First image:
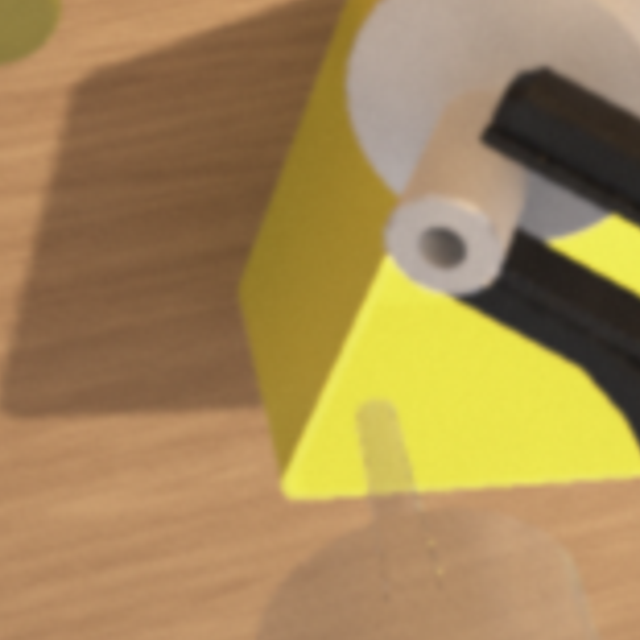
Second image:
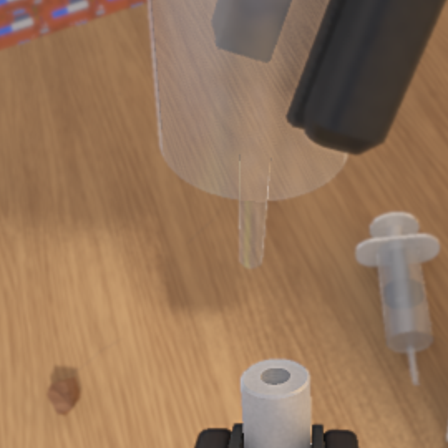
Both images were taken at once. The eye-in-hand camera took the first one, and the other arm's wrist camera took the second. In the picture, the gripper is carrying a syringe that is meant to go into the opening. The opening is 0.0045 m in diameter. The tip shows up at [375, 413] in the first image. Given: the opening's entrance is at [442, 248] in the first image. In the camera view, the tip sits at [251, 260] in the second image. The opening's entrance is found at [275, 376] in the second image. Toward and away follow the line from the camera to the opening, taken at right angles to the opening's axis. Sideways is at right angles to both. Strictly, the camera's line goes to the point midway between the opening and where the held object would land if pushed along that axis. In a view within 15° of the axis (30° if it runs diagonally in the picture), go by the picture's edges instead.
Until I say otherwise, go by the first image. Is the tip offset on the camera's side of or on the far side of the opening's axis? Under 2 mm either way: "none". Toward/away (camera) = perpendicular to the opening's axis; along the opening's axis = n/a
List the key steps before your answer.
The first image: tip at [375, 413], opening at [442, 248]
The second image: tip at [251, 260], opening at [275, 376]
Let g be the gap along the axis, d the offset away from the first image's camera, and s the offset to the right in the first image
s ≈ 0.3 mm
In the first image it looks 13.9 mm out along the axis: 0.61 g + 0.79 d = 13.9
In the second image it looks 16.0 mm out along the axis: 0.84 g + 0.02 d - 0.54 s = 16.0
Solving: g = 19.2 mm, d = 2.8 mm
So: Far side

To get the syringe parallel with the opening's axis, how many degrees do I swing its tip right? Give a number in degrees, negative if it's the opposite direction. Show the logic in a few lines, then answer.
Tip at [375, 413]
10 mm back along its center line: [395, 506]
If it were straight, that would be at [337, 501]
The difference has a component of 55.5 px right
At about 13.67 px/mm, that's 55.5 / 13.67 = 4.1 mm
Its rear end leans asin(4.1 / 10) = 24° that way, so its tip points left
So: 24
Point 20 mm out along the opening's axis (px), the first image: [379, 393]
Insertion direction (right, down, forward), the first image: [0.19, -0.51, 0.84]
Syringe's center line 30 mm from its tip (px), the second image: [258, 73]
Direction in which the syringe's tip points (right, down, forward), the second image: [-0.09, 0.73, 0.68]
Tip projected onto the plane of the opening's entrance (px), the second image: [256, 377]
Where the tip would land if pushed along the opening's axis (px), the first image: [435, 273]
